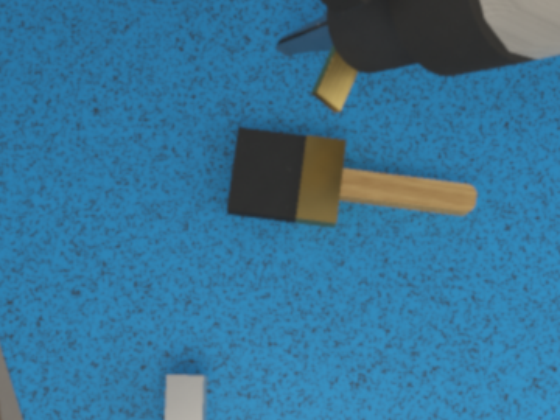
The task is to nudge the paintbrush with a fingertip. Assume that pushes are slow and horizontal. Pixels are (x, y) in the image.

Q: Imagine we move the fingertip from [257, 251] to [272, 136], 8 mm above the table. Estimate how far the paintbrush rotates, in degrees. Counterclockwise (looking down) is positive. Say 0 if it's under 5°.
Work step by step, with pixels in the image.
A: In the image, it goes mostly up.
The center of mass is at [327, 182].
The push's line passes left of the center of mass.
Pushing up, left of the center of mass, turns it clockwise.
Answer: -34
